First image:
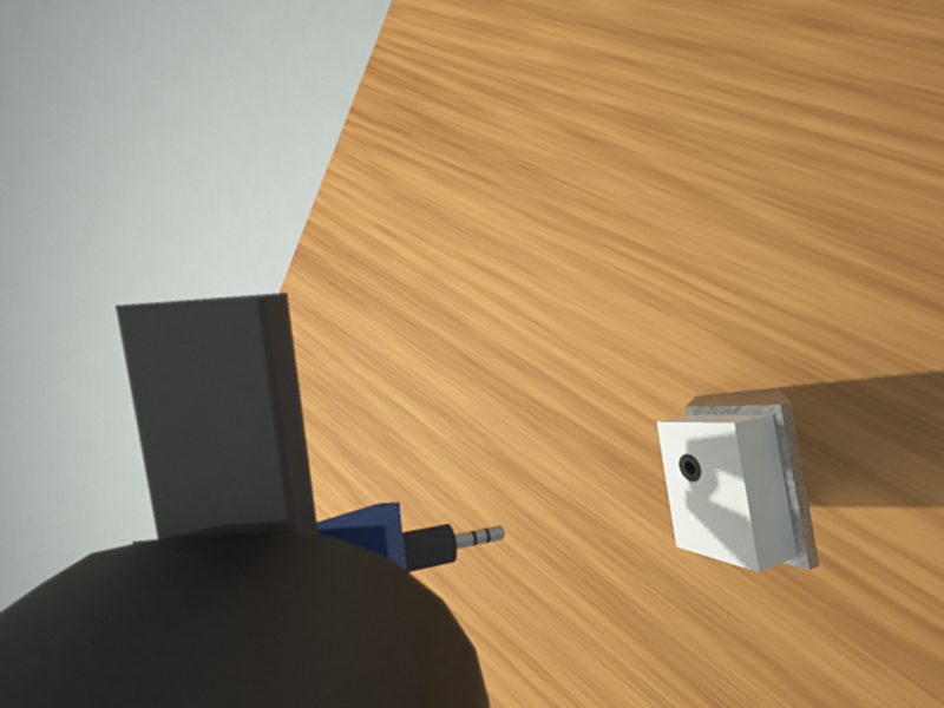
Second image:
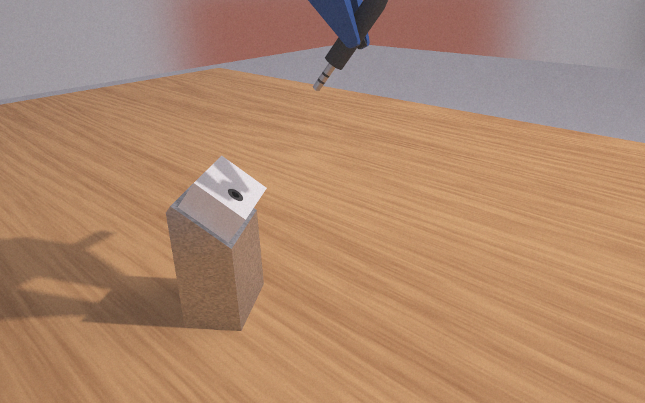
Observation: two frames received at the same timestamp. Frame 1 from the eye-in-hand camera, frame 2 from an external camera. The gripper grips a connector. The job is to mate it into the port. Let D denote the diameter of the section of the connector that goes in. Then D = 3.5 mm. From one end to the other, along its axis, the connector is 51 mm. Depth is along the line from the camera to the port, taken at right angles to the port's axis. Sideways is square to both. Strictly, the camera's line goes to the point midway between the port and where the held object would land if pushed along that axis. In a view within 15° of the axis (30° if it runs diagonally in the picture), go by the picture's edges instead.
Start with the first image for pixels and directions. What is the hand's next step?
Swing the connector's rear end 3.1° toward the bottom of the picture and 2.1° to the far side, pivoting on its leading end. Move the connector 3.8 mm toward the top of the picture and 2.6 mm to the near side. Then push it straight in.
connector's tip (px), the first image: (502, 532)
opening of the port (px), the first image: (689, 467)
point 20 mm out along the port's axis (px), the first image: (637, 481)
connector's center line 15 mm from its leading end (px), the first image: (446, 543)
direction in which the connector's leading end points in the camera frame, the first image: [0.91, -0.03, 0.41]
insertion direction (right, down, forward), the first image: [0.91, -0.10, 0.40]
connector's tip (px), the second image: (315, 89)
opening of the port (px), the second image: (235, 194)
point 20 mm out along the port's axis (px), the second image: (258, 163)
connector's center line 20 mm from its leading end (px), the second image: (341, 51)
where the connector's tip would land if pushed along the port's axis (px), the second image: (240, 193)
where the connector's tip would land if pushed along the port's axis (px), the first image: (688, 482)
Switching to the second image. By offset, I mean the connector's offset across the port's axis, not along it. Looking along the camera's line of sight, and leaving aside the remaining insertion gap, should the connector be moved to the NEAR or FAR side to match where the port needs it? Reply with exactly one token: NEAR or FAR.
NEAR
